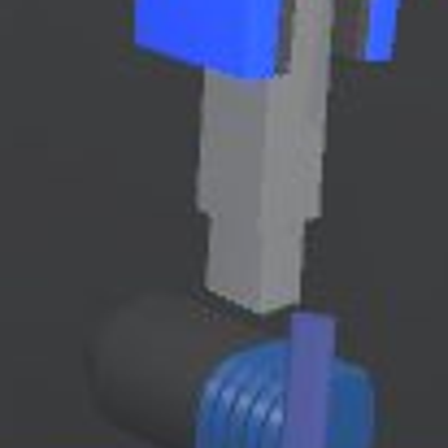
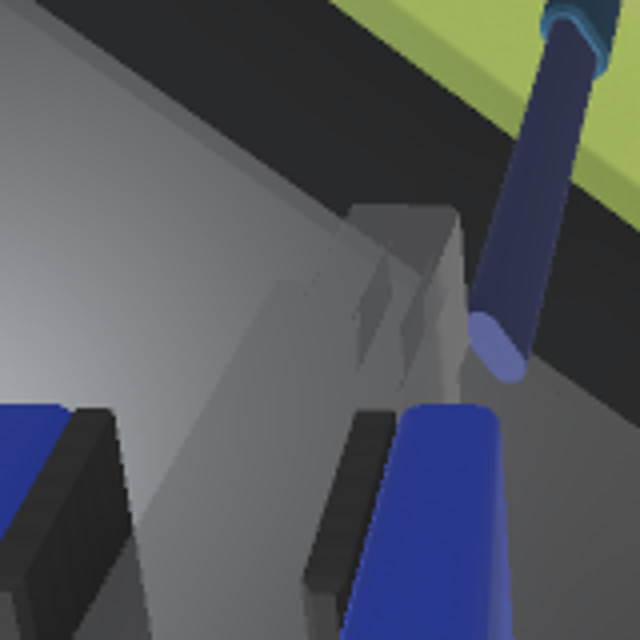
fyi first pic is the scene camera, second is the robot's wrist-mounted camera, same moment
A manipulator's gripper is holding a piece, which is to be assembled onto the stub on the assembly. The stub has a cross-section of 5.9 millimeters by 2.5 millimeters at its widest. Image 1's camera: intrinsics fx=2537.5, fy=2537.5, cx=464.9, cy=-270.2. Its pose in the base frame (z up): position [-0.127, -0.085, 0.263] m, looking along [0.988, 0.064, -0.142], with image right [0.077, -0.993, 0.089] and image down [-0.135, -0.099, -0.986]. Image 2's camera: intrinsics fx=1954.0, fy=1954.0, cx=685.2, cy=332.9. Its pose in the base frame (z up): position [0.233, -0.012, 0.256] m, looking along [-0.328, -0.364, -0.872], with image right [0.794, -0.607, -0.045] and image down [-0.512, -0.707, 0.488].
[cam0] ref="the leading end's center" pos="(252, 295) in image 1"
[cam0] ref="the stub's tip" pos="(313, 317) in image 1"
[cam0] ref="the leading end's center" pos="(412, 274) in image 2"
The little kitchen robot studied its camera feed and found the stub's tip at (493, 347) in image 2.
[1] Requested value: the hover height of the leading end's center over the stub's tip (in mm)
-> 1.9 mm
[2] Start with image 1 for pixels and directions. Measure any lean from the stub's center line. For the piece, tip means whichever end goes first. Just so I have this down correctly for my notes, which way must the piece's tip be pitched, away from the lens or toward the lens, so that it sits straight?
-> Toward
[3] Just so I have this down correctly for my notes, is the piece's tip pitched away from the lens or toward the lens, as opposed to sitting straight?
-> Away
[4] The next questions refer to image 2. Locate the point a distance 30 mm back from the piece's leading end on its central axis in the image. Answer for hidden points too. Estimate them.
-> (287, 554)
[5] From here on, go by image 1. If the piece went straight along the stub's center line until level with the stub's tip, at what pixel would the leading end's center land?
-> (251, 310)
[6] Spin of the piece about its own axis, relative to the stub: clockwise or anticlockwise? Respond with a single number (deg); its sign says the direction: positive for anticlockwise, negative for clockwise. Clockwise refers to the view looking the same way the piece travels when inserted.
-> -32
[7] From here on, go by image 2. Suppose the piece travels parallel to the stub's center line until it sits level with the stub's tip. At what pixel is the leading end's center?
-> (417, 261)
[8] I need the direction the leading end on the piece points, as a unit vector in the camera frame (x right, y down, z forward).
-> [0.10, -0.51, 0.86]
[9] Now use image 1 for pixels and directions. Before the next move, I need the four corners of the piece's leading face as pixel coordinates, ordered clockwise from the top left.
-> (204, 289), (244, 275), (300, 302), (260, 317)
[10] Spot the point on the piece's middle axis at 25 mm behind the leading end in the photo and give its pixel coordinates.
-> (264, 109)
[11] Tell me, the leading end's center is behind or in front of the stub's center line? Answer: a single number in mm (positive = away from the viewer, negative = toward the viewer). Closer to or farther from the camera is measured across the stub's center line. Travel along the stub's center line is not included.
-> +1.1
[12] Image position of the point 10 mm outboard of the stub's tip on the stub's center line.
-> (319, 242)
